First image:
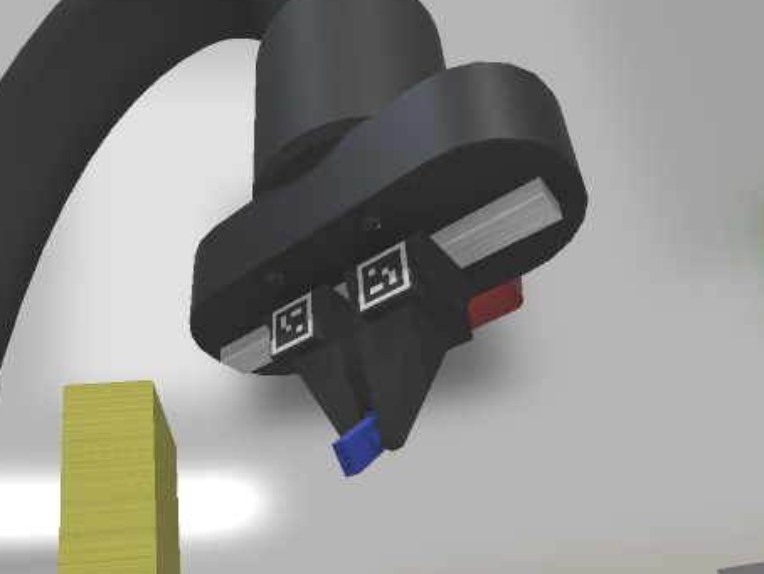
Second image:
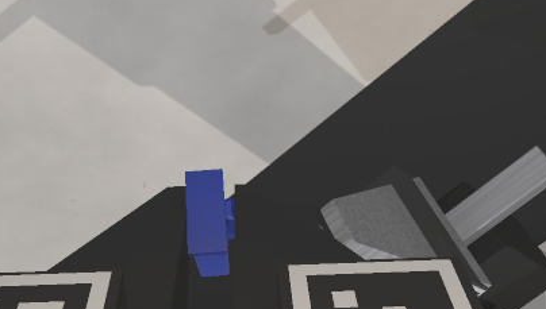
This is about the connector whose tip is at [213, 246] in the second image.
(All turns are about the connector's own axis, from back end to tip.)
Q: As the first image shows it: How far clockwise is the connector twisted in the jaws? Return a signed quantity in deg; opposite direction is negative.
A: 2

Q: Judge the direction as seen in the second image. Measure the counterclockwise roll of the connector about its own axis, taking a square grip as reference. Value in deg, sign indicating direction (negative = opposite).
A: 2

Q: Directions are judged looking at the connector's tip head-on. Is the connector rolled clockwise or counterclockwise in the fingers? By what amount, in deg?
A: 2° clockwise

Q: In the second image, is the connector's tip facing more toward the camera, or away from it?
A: away

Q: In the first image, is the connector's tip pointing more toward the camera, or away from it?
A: toward
